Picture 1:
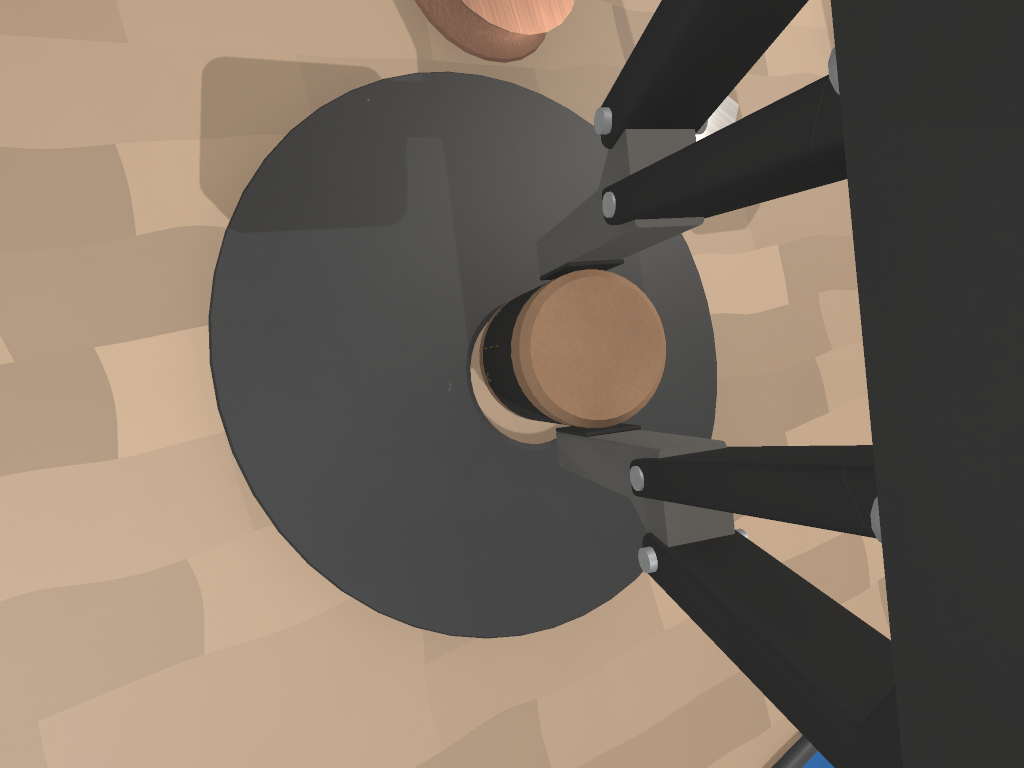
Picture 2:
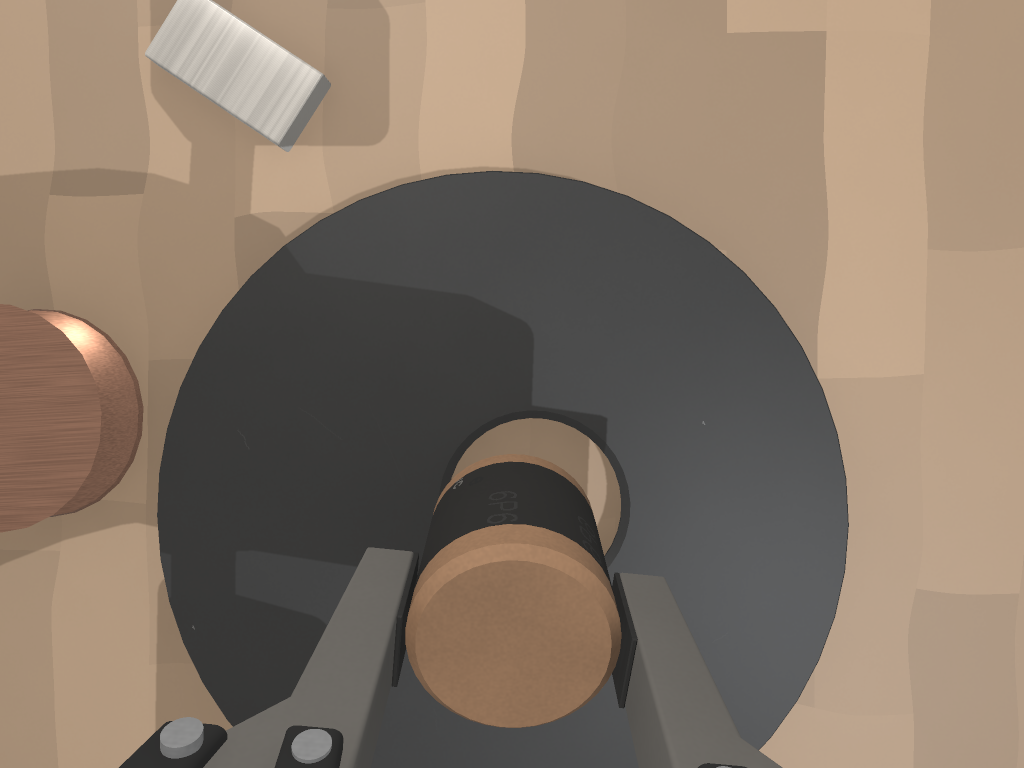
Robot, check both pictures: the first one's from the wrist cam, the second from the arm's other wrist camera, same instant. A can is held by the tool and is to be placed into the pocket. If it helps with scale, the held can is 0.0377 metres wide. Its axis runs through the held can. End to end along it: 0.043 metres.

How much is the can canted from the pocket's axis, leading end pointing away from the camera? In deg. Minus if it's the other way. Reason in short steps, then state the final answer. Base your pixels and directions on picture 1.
Leading end at (539, 356)
30 mm back along its center line: (577, 351)
If it were straight, that would be at (601, 338)
The difference has a component of 23.6 px nearer to the camera
At about 3.12 px/mm, that's 23.6 / 3.12 = 7.6 mm
Its rear end leans asin(7.6 / 30) = 15° that way, so its leading end points further from the camera
Final answer: 15
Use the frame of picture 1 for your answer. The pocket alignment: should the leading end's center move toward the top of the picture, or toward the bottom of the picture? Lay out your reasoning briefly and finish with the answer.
Leading end at (539, 356), pocket at (535, 373)
Gap along the axis ≈ 8.8 mm
Pushed straight in, it lands at (524, 361)
Its miss has a component of 14.9 px toward the top of the picture
Scale that way ≈ 3.23 px/mm
Offset = 14.9 / 3.23 = 4.6 mm
Final answer: Down
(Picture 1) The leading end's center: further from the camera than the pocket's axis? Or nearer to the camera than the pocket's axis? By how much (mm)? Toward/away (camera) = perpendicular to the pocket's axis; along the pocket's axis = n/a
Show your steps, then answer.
Picture 1: leading end at (539, 356), pocket at (535, 373)
Picture 2: leading end at (513, 525), pocket at (533, 506)
Let g be the gap along the axis, d the offset away from picture 1's camera, and s the offset downward in picture 1
s ≈ -4.6 mm
In picture 1 it looks 2.4 mm out along the axis: 0.54 g + 0.84 d + 0.02 s = 2.4
In picture 2 it looks 5.1 mm out along the axis: 0.21 g - 0.97 d - 0.15 s = 5.1
Solving: g = 8.7 mm, d = -2.7 mm
Final answer: Nearer, 2.7 mm
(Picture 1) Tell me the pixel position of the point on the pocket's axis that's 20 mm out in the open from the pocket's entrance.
(571, 364)
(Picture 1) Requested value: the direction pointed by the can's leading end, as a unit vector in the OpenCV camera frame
[-0.28, 0.01, 0.96]
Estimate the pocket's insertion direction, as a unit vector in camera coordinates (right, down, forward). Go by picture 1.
[-0.50, 0.12, 0.86]
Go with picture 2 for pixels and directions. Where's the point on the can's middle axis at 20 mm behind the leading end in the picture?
(513, 572)
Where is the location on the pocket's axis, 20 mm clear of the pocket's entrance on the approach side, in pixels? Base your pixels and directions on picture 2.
(531, 525)
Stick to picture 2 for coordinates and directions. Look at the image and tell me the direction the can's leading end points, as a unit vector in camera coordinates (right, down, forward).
[0.00, -0.28, 0.96]
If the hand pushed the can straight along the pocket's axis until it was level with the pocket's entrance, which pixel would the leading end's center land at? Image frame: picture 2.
(515, 516)
